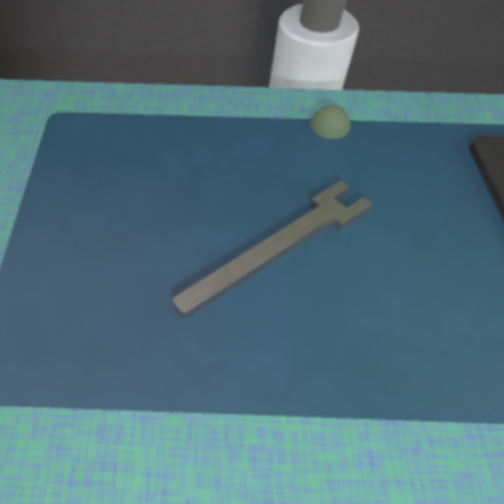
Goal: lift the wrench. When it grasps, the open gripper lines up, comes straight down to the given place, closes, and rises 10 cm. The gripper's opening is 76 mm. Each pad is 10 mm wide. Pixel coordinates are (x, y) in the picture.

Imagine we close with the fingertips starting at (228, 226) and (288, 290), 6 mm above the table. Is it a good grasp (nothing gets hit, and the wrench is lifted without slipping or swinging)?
Yes.
